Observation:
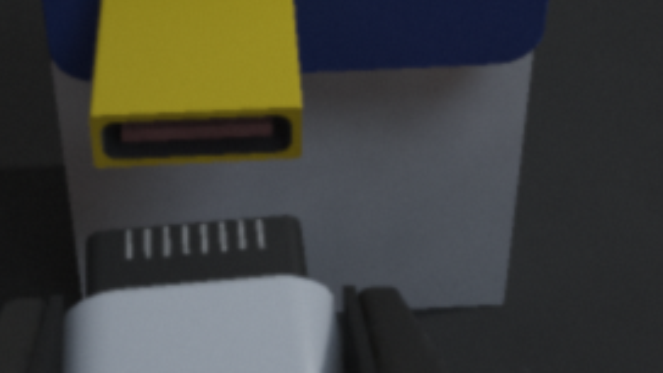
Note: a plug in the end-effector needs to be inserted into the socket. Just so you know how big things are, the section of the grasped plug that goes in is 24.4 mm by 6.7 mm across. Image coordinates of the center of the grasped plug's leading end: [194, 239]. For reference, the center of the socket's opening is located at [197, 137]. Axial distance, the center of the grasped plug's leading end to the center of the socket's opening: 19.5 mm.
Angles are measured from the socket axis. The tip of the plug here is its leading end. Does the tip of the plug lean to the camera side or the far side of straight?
It leans to the camera side, by 4°.
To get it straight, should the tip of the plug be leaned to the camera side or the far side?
Lean it 4° to the far side.
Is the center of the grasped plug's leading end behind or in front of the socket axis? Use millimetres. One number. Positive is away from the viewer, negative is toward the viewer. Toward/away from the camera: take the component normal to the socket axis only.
-5
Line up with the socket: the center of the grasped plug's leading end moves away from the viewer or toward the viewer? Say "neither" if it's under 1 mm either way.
away
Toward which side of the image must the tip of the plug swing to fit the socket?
Right
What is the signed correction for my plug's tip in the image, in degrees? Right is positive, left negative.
4°
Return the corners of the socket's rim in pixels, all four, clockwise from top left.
[99, 122], [292, 113], [292, 152], [103, 160]
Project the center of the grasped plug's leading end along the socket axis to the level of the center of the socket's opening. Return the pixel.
[195, 109]
